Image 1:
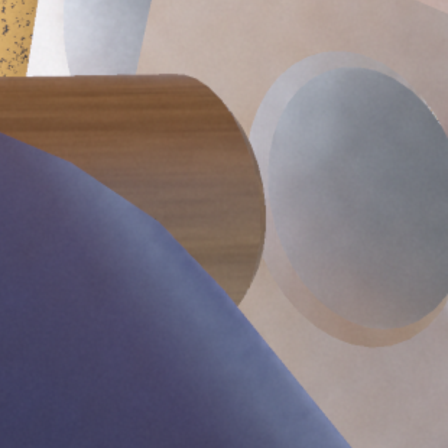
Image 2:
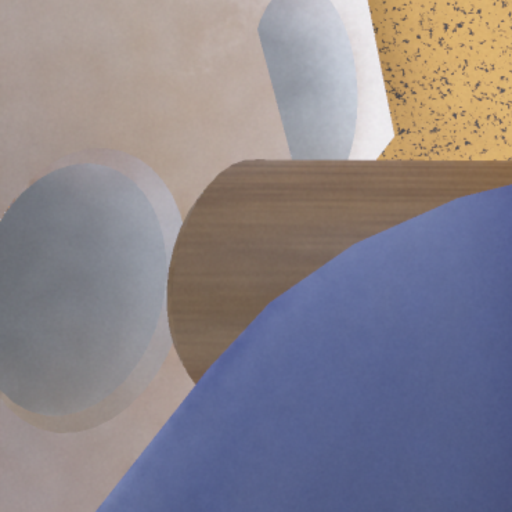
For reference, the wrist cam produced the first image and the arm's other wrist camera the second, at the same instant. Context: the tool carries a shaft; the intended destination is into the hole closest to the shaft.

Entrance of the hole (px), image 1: [337, 195]
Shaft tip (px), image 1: [194, 197]
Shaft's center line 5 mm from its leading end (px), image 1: [154, 198]
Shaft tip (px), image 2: [235, 279]
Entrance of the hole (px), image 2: [99, 286]
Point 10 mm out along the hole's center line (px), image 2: [176, 287]
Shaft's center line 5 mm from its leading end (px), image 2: [273, 279]
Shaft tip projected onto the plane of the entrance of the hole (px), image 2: [103, 278]
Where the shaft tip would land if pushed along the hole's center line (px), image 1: [330, 195]
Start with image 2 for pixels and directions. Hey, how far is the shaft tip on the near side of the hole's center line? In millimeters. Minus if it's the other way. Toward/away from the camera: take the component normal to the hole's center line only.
-0.5
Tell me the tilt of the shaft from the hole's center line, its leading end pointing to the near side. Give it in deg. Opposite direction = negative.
0
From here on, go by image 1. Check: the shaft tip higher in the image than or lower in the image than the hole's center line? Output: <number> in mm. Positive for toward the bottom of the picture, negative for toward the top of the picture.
-0.1
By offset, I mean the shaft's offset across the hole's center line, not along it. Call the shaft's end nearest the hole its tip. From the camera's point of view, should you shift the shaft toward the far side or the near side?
The near side
